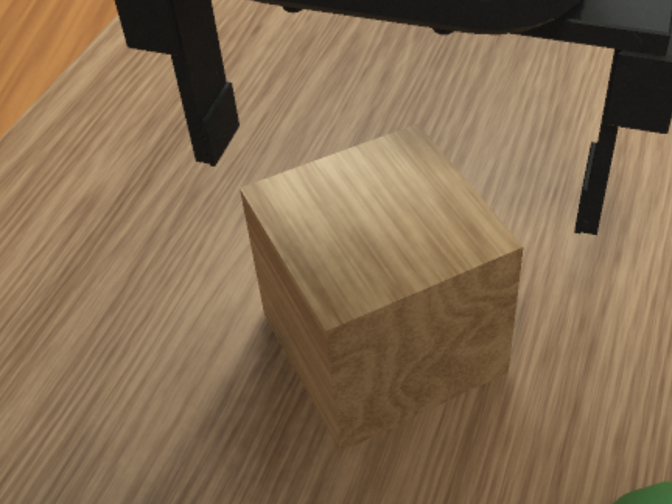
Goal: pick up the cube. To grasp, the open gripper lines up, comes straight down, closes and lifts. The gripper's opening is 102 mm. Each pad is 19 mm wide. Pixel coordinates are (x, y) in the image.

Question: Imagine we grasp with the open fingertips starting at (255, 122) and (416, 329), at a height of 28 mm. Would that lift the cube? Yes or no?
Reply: No
